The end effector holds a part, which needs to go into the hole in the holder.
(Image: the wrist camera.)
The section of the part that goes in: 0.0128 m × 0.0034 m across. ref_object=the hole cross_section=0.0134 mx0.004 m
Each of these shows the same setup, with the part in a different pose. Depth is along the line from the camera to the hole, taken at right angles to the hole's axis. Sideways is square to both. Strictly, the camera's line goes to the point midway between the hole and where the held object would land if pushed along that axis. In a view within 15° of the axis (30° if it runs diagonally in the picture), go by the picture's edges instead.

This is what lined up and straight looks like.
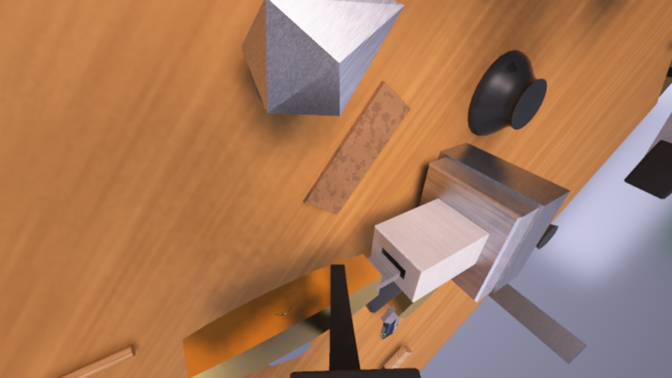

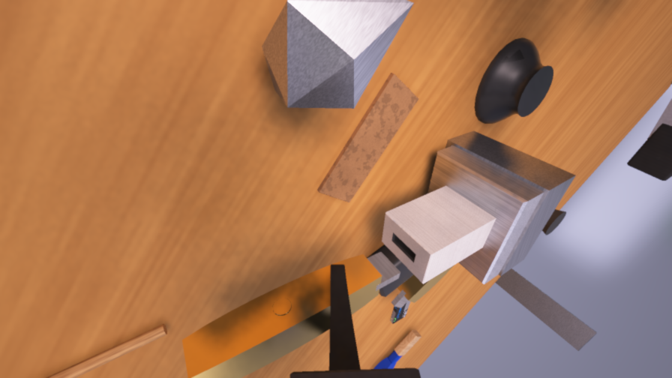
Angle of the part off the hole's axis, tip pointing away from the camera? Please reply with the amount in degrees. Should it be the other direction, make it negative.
+2.2
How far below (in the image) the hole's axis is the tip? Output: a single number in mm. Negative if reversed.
+3.7

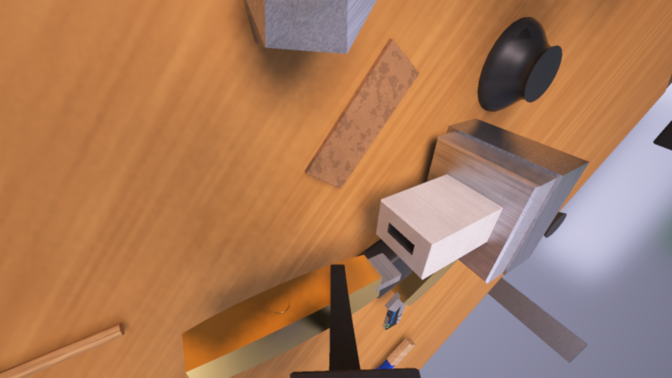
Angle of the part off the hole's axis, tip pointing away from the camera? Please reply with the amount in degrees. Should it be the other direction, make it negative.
-1.7
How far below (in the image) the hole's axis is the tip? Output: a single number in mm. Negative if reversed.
+8.1
